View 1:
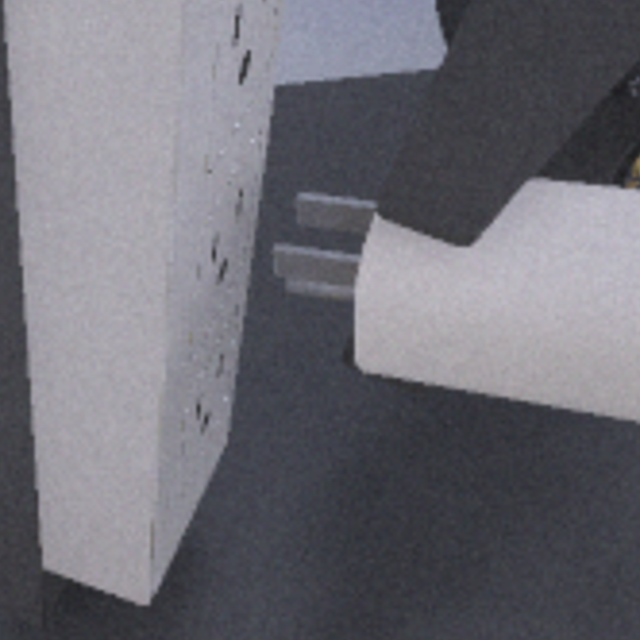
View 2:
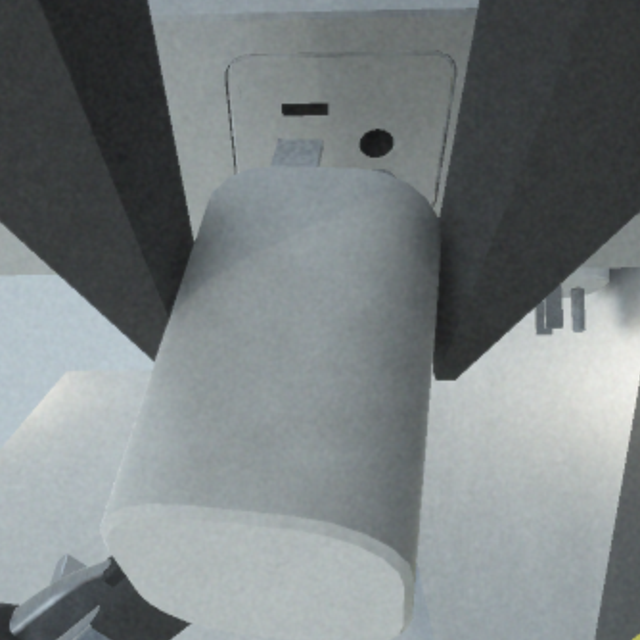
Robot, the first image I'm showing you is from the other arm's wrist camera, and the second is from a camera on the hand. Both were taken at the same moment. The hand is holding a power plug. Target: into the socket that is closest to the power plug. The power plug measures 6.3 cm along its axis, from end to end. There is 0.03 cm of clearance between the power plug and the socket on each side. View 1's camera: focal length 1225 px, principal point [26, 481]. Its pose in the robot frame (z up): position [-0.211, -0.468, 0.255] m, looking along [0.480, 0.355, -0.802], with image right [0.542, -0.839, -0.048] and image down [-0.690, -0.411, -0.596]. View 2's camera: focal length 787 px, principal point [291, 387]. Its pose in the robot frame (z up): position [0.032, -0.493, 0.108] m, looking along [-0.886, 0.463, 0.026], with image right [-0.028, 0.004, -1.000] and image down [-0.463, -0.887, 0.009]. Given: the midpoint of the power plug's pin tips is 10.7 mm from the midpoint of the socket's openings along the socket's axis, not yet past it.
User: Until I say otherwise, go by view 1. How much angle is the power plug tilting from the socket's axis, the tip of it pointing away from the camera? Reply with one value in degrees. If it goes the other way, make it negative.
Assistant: 6
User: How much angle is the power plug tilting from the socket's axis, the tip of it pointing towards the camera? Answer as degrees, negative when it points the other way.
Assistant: -6
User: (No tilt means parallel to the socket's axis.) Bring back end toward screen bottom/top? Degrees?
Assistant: Toward screen bottom, 7°
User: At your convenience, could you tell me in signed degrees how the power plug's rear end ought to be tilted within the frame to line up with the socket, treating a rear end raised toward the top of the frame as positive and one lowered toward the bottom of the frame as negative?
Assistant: -7°
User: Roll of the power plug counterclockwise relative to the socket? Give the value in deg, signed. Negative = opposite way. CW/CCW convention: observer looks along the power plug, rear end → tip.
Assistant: 5
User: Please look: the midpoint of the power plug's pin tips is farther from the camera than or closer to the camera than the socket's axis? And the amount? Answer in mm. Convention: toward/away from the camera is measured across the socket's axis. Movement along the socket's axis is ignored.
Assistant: Farther, 1.5 mm
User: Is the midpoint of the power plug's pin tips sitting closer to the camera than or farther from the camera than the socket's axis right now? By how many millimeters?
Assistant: Farther, 1.5 mm
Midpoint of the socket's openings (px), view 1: [224, 247]
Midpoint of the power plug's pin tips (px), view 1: [287, 255]
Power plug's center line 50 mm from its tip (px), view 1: [592, 300]
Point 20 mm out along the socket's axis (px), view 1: [334, 278]
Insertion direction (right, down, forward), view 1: [-0.90, -0.32, 0.29]
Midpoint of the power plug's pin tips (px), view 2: [340, 179]
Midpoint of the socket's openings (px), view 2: [338, 144]
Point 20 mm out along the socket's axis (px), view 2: [342, 235]
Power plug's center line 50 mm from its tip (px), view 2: [281, 480]
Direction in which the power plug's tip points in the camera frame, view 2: [0.16, -0.81, 0.57]
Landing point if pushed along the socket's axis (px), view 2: [338, 132]
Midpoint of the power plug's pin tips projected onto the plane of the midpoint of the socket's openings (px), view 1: [229, 239]
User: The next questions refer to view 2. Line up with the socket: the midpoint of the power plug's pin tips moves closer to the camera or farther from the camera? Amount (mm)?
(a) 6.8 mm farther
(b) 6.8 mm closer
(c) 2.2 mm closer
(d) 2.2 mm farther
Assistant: d
